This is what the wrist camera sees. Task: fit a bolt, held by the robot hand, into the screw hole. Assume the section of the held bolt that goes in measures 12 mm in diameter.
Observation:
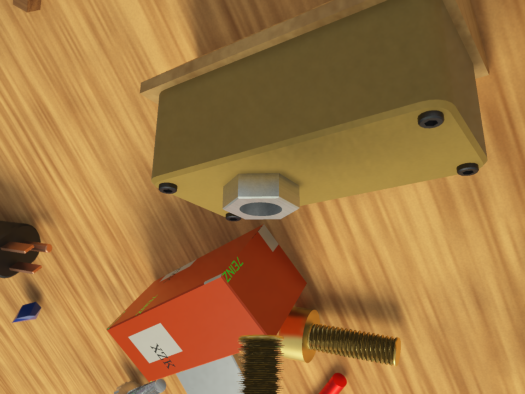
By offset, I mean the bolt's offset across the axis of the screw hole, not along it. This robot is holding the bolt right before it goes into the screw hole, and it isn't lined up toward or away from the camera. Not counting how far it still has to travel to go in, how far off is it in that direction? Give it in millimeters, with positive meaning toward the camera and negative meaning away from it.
+15.0 mm
